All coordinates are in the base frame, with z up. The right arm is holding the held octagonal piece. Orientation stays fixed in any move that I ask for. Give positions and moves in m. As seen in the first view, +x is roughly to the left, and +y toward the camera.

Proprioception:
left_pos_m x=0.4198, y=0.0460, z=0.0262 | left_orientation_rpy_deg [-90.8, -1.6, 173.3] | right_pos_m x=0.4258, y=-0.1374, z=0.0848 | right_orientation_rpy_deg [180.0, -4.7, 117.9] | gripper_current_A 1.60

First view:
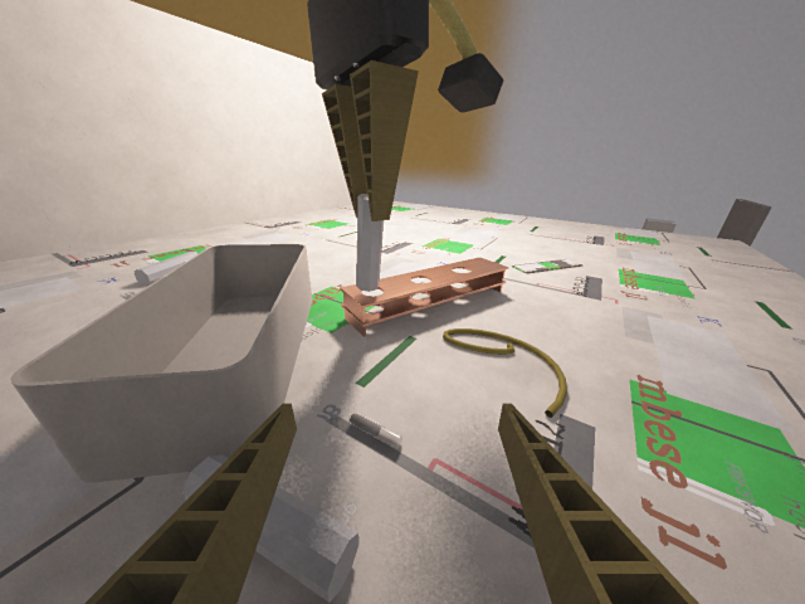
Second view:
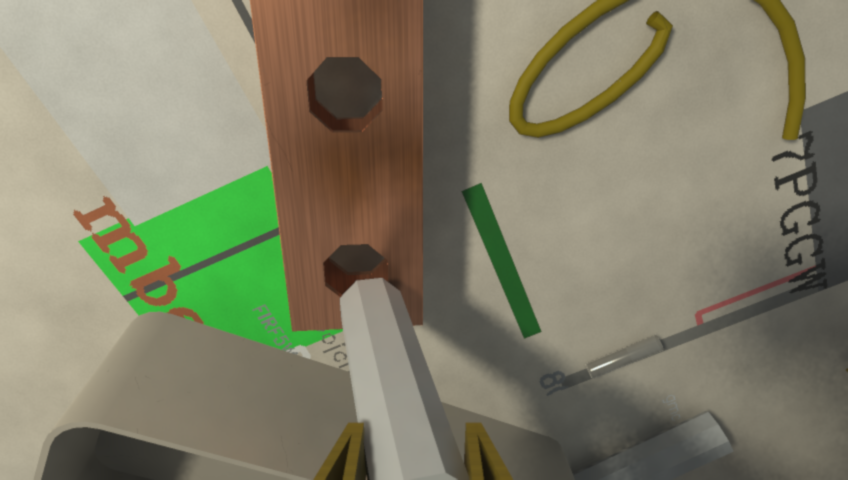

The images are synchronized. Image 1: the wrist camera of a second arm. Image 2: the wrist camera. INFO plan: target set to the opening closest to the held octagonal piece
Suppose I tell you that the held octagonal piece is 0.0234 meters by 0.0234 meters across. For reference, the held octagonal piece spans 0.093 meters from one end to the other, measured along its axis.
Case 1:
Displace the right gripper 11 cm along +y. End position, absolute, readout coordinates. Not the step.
x=0.4258, y=-0.0274, z=0.0848
